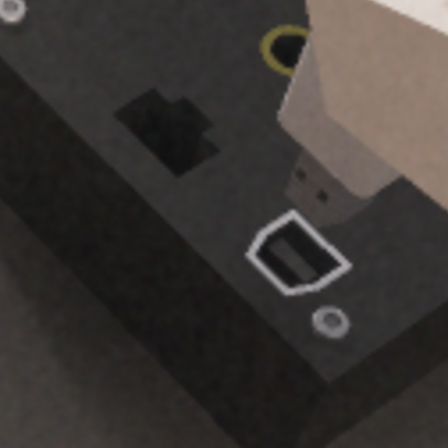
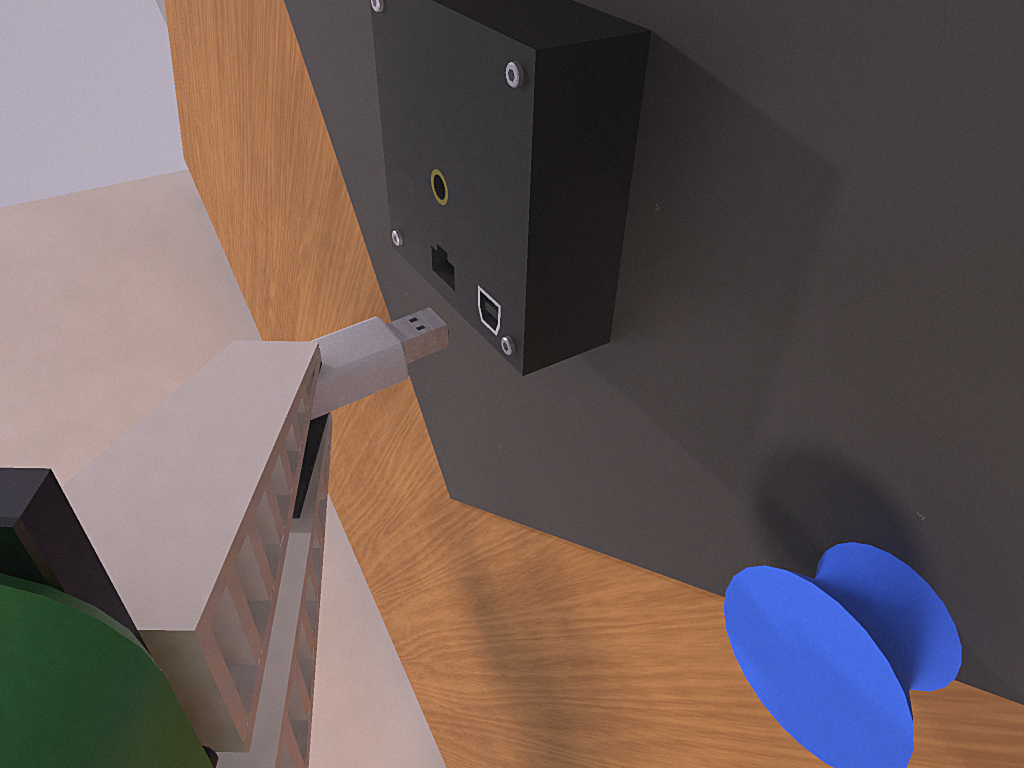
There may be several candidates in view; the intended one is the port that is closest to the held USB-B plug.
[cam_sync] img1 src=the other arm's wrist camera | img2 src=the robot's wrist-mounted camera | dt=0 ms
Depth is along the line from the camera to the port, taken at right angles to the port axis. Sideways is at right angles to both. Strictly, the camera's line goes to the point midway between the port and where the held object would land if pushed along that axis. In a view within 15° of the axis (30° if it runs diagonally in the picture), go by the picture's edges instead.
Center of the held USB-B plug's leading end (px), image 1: (323, 195)
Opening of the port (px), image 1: (294, 256)
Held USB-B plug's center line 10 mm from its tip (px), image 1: (344, 148)
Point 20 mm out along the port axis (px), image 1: (339, 160)
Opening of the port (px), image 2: (489, 312)
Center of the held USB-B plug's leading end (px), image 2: (440, 328)
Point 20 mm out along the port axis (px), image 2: (412, 337)
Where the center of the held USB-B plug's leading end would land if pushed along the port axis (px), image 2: (489, 311)
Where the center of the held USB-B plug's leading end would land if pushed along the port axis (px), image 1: (294, 256)
